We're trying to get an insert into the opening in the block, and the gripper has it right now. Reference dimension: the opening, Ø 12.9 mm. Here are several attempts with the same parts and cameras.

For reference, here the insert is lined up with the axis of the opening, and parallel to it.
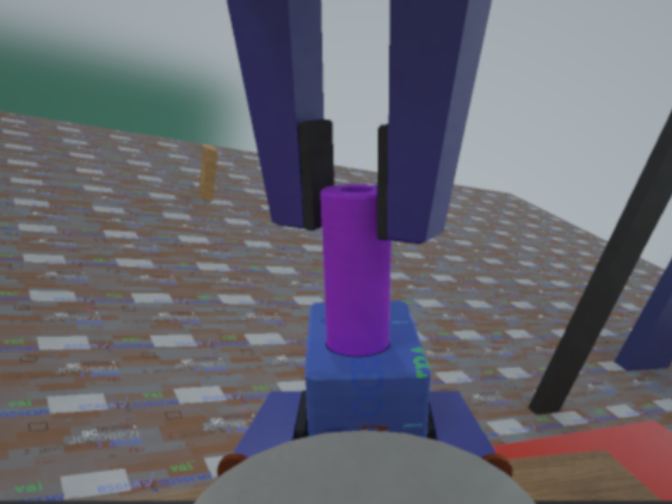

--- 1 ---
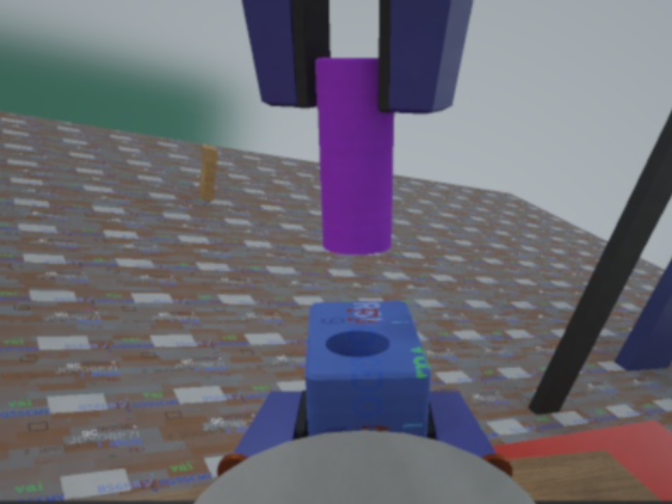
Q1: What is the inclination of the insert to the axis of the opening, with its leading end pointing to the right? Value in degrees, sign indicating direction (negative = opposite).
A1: 0

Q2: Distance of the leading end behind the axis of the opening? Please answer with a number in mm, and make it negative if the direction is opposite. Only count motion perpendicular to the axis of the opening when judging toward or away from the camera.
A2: 0

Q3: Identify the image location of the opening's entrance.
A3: (357, 343)

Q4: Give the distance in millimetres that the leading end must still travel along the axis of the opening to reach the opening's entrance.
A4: 19 mm

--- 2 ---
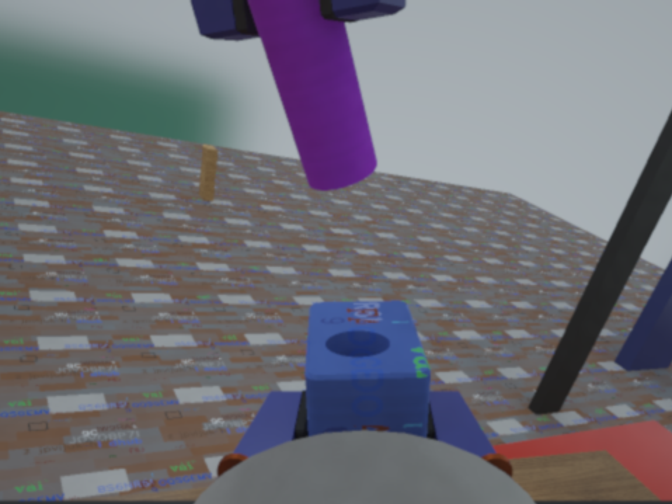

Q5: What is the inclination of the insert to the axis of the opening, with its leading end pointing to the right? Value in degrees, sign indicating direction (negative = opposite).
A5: 15

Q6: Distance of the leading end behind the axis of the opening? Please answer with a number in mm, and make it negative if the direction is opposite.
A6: 1

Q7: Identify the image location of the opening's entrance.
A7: (357, 343)

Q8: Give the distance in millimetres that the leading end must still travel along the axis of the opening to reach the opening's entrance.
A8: 31 mm

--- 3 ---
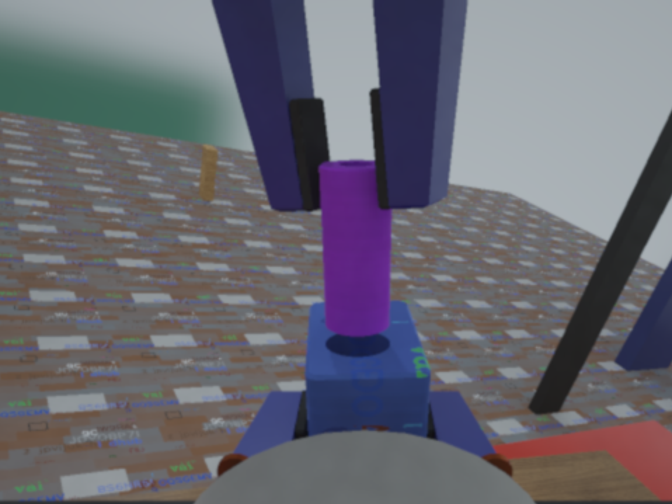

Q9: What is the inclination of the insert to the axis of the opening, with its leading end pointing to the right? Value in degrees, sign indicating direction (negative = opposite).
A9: 0

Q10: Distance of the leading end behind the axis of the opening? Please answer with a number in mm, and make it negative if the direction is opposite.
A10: 0

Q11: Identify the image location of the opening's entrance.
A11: (357, 343)

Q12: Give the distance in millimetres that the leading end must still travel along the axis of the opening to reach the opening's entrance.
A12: 4 mm

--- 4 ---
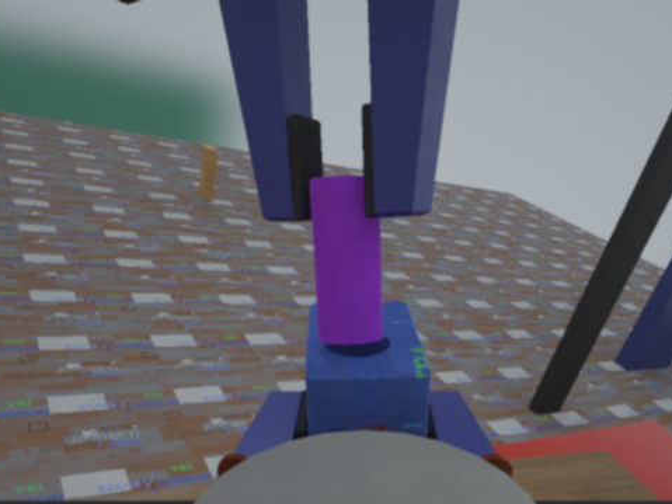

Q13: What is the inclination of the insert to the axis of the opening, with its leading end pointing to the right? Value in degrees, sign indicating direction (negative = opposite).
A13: 2

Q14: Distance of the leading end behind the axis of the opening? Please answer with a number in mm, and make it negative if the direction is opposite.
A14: -2

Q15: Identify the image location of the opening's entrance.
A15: (357, 343)

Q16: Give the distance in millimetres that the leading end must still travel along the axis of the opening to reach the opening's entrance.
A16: 2 mm

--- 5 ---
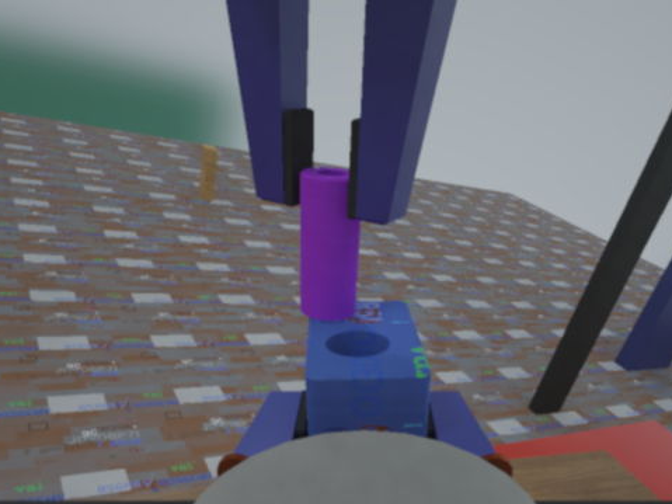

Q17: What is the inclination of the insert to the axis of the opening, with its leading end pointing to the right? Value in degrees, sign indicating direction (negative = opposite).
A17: -4

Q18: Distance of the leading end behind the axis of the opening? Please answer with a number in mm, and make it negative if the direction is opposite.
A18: 18

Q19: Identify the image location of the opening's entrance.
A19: (357, 343)

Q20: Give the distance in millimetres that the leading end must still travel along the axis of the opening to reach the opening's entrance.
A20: 1 mm

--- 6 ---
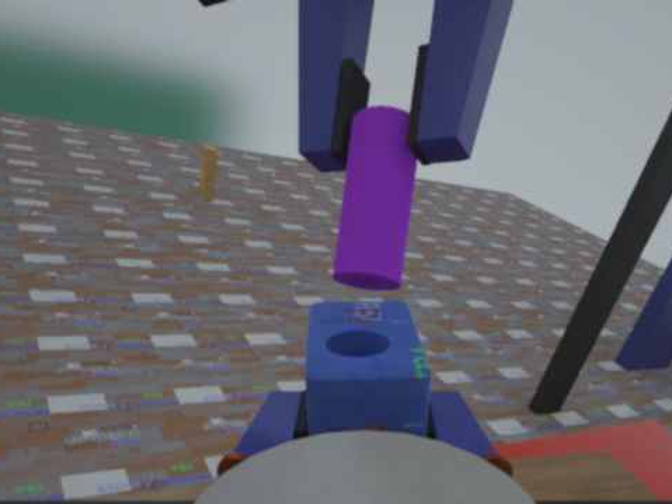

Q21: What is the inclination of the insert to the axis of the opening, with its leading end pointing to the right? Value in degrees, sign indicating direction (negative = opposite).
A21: -8

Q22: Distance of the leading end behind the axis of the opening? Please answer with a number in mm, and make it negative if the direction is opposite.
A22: -4

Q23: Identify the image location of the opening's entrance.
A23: (357, 343)

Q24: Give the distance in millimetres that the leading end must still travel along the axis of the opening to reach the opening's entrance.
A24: 14 mm

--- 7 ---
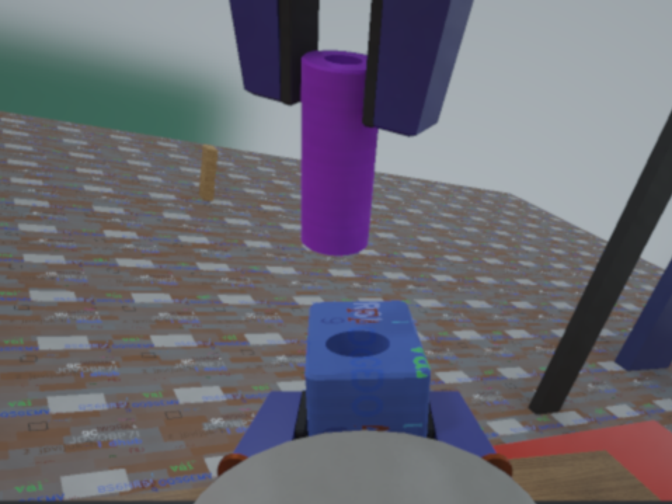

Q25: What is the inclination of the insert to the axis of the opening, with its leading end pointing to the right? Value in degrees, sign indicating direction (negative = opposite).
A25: -4

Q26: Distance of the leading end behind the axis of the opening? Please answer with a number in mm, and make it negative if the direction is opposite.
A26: 2

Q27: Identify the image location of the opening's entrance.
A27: (357, 343)

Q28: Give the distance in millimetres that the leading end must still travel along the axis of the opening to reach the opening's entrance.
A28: 20 mm
